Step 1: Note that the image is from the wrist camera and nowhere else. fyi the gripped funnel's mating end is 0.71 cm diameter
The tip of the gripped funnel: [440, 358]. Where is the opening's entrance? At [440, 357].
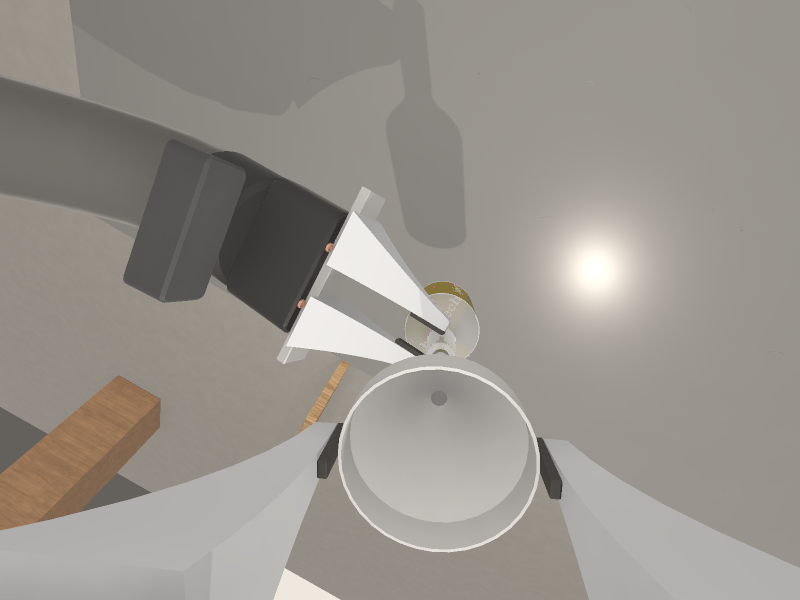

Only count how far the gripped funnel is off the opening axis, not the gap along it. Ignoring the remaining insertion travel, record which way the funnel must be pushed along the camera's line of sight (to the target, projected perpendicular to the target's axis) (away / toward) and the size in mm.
Away, 2 mm
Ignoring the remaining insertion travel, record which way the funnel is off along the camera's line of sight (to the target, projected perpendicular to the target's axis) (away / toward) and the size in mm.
Toward, 2 mm
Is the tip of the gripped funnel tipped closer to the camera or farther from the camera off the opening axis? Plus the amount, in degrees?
0 degrees
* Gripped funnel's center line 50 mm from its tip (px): [438, 403]
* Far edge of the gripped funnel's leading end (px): [440, 364]
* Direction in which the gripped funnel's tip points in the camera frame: [0.11, -0.17, 0.98]
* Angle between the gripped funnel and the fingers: 0 degrees
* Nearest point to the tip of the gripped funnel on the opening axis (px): [440, 362]
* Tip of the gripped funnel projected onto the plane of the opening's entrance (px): [440, 353]
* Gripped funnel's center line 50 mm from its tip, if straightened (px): [438, 403]
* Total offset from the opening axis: 2 mm
